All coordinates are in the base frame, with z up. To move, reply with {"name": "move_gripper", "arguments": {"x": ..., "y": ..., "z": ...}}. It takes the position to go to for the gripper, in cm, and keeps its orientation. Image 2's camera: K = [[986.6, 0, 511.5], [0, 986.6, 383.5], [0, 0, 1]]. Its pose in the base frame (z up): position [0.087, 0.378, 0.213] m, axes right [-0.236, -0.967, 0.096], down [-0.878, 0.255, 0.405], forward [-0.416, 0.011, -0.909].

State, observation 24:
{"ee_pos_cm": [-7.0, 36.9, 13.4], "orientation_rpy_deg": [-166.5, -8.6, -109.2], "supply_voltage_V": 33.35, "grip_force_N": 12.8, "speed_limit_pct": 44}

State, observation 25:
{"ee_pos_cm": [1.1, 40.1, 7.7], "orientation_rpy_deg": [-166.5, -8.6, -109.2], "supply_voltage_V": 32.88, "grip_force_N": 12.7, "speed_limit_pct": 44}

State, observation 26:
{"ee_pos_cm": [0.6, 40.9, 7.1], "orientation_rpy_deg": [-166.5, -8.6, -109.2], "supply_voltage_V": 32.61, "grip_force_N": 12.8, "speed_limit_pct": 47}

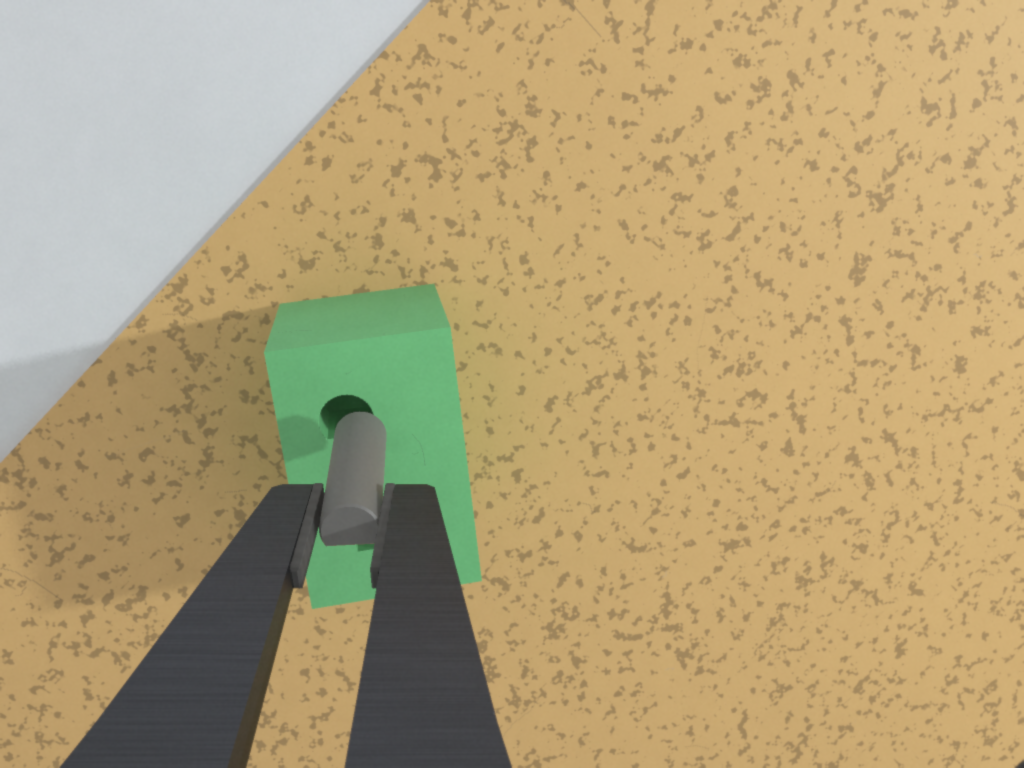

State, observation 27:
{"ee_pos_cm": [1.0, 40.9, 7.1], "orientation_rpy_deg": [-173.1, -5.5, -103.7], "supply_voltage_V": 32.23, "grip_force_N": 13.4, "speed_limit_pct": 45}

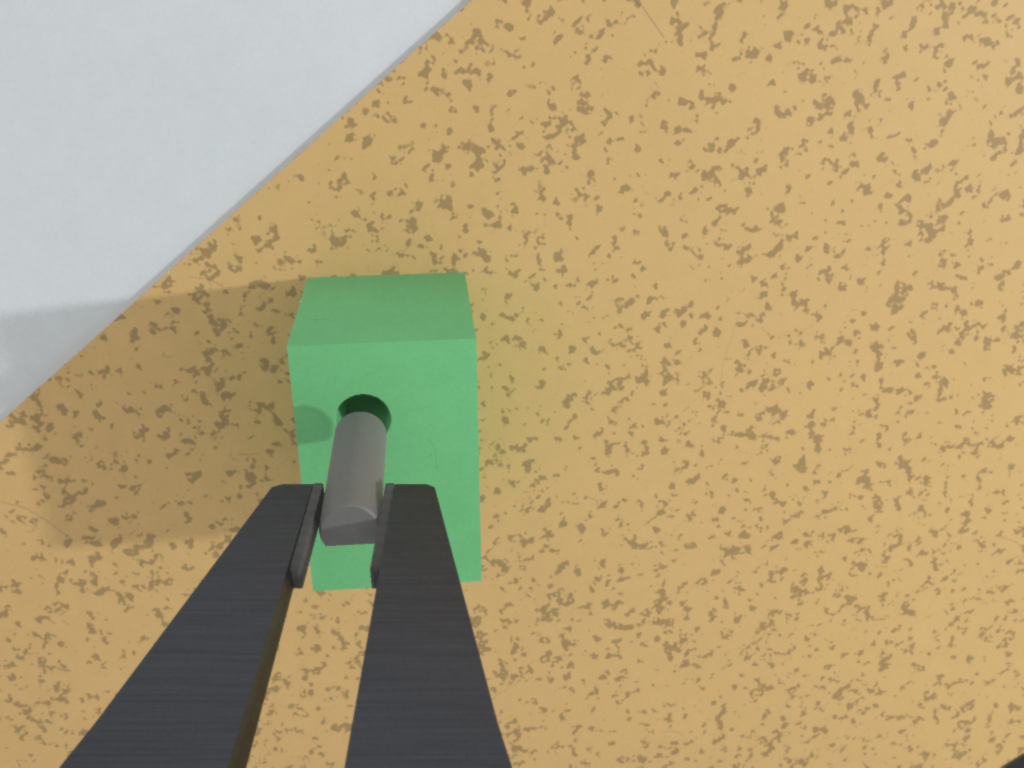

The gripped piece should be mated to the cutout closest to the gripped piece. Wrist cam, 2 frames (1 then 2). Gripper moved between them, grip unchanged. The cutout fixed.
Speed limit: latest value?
45%
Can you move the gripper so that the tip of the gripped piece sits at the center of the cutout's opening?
{"name": "move_gripper", "arguments": {"x": 1.0, "y": 40.9, "z": 6.5}}
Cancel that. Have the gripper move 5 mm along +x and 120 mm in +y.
{"name": "move_gripper", "arguments": {"x": 1.5, "y": 52.9, "z": 7.1}}
